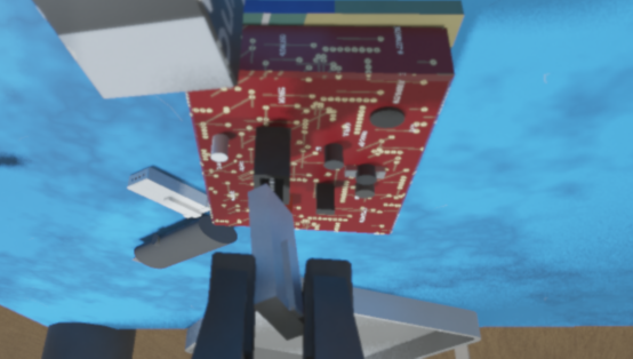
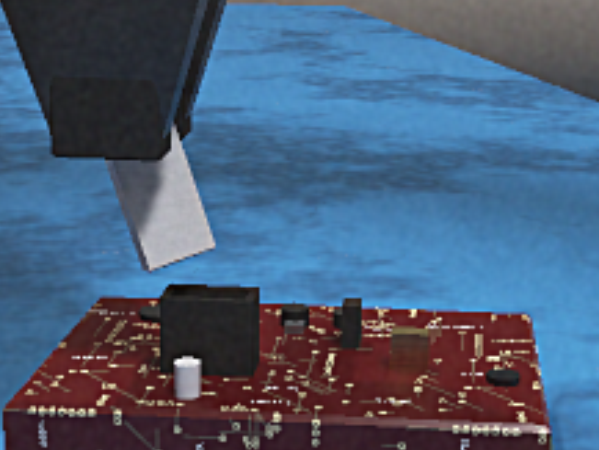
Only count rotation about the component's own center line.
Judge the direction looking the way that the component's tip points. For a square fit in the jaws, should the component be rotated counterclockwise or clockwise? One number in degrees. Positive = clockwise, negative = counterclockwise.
30.7

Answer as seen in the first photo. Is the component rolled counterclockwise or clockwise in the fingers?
counterclockwise

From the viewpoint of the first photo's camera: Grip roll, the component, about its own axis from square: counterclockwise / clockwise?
counterclockwise

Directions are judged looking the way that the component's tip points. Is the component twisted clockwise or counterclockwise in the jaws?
counterclockwise
